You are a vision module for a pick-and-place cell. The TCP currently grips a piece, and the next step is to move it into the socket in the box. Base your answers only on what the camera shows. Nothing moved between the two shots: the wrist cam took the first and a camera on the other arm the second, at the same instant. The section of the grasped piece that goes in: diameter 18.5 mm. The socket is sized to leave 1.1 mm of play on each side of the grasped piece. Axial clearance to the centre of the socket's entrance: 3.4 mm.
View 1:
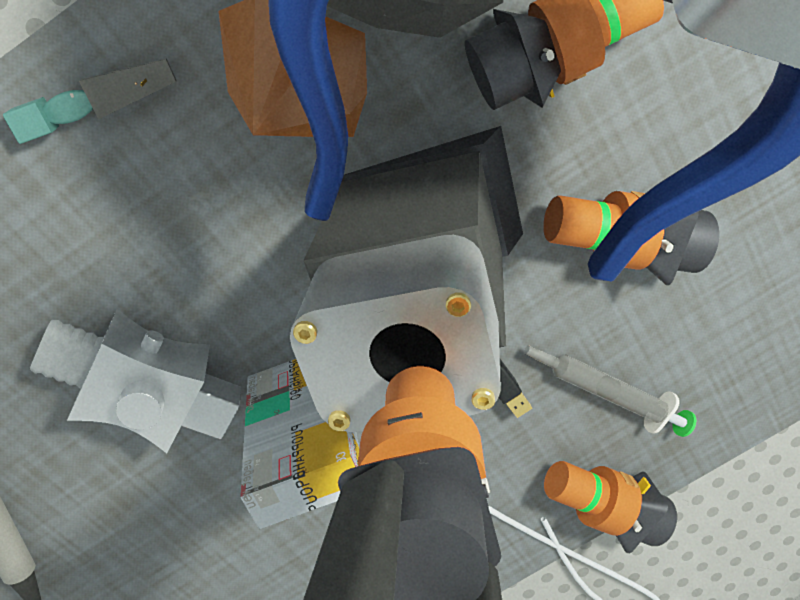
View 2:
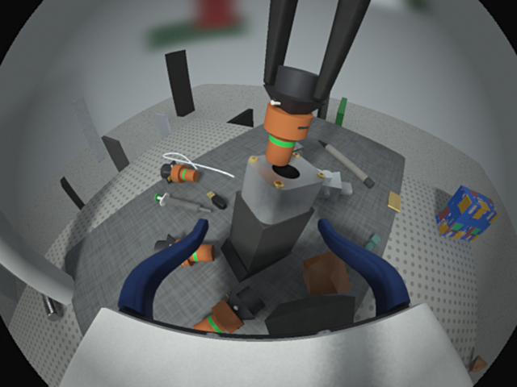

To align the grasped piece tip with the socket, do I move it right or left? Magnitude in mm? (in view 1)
5 mm left
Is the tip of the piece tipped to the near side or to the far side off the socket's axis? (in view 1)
Far side
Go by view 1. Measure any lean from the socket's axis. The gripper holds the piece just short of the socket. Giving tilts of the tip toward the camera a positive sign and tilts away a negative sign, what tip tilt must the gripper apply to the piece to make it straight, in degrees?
+6°
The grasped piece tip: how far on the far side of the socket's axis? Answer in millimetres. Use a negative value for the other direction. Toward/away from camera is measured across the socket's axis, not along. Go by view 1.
10
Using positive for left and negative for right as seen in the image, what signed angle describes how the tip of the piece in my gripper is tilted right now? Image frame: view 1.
4°
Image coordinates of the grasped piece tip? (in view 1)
[420, 394]
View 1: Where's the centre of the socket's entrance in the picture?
[407, 356]
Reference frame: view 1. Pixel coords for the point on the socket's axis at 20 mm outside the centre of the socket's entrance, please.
[399, 402]
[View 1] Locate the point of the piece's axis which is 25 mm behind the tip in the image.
[420, 450]
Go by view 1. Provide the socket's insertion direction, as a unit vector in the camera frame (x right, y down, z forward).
[0.10, -0.50, 0.86]
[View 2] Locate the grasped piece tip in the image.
[277, 158]
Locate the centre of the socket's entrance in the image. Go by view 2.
[286, 170]
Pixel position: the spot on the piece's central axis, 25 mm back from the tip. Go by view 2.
[285, 128]
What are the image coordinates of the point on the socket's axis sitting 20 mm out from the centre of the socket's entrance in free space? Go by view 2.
[294, 144]
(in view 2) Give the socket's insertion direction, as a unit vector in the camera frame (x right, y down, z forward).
[-0.21, 0.77, 0.60]
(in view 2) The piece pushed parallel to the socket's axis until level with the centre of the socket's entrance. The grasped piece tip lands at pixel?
[276, 162]
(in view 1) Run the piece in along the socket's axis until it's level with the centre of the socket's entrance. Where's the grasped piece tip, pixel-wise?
[420, 387]
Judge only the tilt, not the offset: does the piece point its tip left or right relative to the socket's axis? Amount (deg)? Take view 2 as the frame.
1° right
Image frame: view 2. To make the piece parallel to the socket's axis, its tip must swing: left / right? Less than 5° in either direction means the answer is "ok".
ok
